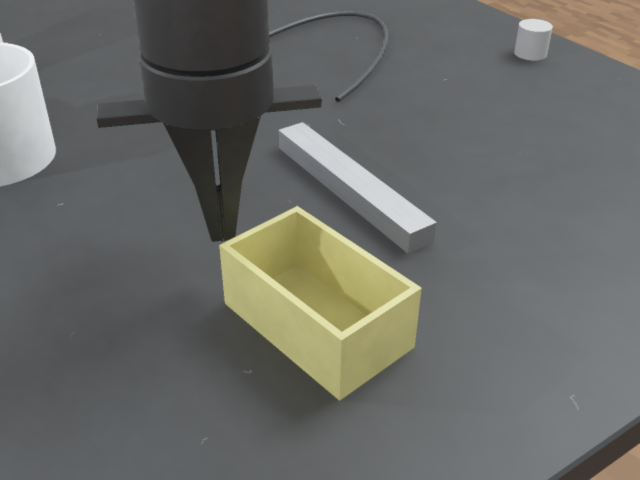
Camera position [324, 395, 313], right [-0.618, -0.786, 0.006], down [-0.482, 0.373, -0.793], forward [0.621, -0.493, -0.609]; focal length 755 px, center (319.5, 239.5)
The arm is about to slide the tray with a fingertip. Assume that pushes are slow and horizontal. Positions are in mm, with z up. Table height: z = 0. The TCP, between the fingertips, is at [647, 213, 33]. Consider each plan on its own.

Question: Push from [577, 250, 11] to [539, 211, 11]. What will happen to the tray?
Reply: It slides, and turns counterclockwise by about 20° (seen from above).

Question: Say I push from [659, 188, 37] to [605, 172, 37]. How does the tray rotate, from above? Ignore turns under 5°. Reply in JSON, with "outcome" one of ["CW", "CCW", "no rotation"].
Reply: {"outcome": "CW"}

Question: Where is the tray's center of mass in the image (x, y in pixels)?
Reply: [316, 301]

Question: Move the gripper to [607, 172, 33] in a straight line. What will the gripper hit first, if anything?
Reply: The tray

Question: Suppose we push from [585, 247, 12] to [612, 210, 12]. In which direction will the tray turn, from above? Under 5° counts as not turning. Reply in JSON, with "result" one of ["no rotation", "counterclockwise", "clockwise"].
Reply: {"result": "clockwise"}

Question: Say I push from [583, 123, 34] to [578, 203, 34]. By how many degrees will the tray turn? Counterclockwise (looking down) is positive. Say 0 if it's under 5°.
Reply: 0

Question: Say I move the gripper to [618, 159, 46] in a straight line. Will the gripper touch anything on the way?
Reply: Yes

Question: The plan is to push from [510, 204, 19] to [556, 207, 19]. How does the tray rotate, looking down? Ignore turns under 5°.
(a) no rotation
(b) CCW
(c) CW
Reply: c

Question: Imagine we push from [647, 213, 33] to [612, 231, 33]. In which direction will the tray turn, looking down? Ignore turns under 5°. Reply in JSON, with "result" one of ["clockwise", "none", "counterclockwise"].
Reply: {"result": "counterclockwise"}

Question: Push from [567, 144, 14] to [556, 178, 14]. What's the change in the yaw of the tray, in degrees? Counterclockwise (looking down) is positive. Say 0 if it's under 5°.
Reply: -24
